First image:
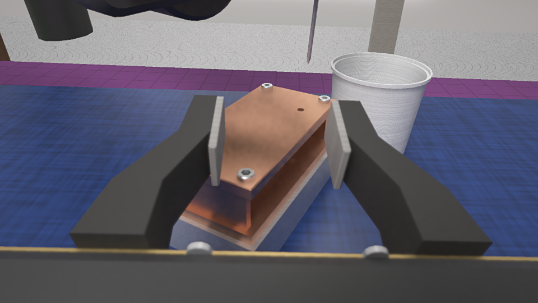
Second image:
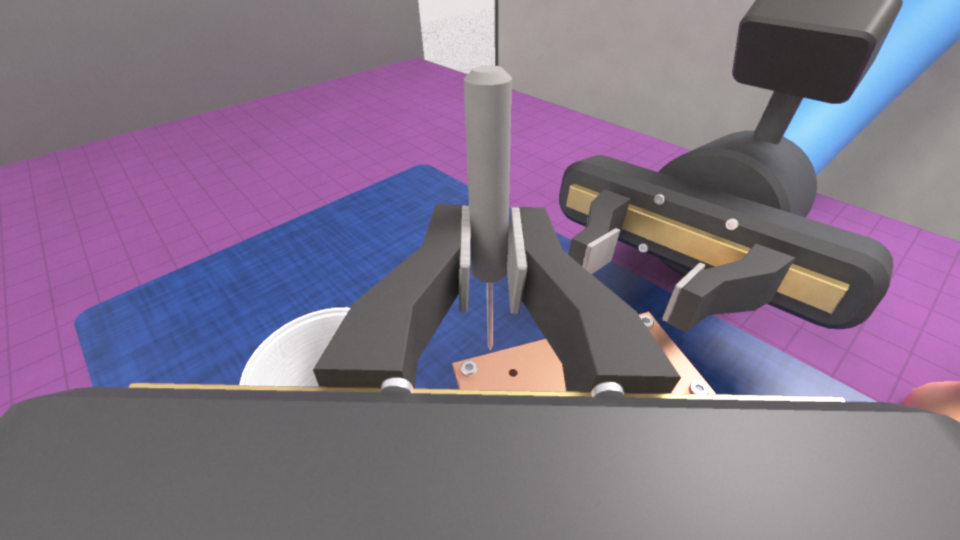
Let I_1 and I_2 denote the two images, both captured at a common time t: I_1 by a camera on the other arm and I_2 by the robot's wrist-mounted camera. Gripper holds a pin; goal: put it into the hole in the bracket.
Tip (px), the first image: (307, 64)
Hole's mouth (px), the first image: (300, 109)
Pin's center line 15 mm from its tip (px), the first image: (312, 33)
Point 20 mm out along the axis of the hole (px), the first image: (303, 70)
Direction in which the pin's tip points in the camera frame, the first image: [-0.06, 0.82, 0.58]
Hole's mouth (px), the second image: (513, 372)
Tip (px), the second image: (490, 350)
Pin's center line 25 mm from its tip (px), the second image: (489, 295)
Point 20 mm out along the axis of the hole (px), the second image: (514, 339)
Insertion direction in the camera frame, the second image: [0.03, 0.75, 0.66]
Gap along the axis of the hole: 20.0 mm
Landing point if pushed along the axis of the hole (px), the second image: (490, 383)
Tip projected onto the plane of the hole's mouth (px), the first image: (305, 102)

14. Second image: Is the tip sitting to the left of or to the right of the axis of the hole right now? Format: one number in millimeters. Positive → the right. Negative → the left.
-8.4

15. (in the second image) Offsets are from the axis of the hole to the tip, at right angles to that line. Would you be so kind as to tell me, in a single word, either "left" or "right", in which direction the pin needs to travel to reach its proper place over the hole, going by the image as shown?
right

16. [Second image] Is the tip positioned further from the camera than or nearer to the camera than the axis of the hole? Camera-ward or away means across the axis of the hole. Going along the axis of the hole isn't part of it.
Nearer

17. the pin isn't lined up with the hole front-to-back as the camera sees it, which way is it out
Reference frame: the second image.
forward, toward the camera

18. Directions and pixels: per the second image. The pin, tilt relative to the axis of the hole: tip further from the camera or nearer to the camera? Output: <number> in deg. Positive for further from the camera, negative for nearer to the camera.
-4
